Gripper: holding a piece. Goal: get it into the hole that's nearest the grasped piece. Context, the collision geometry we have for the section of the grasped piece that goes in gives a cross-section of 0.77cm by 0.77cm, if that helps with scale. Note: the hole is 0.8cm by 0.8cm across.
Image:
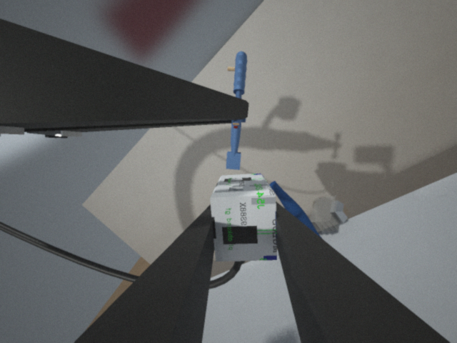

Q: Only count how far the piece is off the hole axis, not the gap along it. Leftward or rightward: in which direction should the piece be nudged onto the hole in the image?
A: Rightward
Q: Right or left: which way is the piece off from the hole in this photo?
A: It's off to the left.
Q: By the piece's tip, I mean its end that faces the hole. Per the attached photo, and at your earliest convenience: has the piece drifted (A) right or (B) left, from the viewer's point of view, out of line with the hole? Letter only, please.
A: B
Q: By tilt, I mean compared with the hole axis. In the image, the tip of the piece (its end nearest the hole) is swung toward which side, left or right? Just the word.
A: left
